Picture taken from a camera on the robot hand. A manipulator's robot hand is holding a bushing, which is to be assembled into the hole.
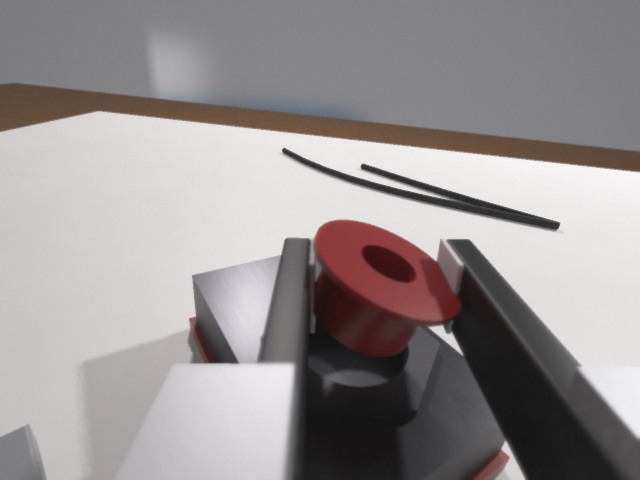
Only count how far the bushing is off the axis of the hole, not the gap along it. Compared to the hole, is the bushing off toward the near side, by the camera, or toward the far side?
Toward the near side, 6 mm.

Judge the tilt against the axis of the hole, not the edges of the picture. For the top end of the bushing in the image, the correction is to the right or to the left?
left

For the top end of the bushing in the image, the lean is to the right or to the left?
right

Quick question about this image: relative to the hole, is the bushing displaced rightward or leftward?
It's displaced rightward.
